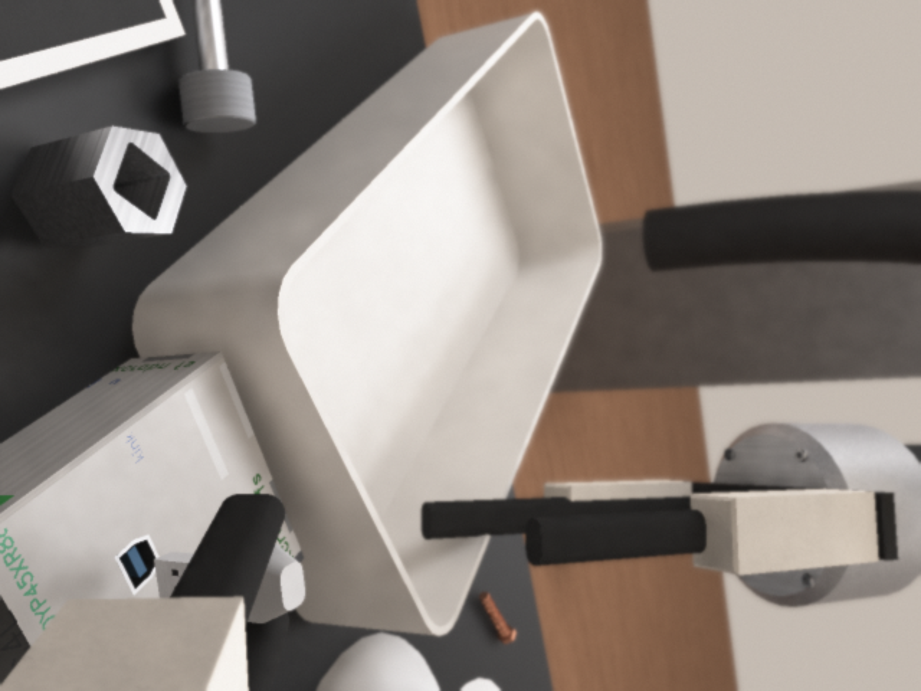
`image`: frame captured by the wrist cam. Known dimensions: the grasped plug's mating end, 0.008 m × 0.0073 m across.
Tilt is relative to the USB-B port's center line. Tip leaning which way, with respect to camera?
Away from the camera.
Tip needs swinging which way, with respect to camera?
Toward the camera.
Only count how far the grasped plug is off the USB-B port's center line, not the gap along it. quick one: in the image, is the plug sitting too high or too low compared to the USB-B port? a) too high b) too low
b
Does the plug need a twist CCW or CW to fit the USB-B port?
It needs a 19.1° twist CCW.
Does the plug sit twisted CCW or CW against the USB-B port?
It sits twisted 19.1° CW.
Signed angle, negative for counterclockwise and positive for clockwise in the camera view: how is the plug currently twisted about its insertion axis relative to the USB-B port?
19.1°
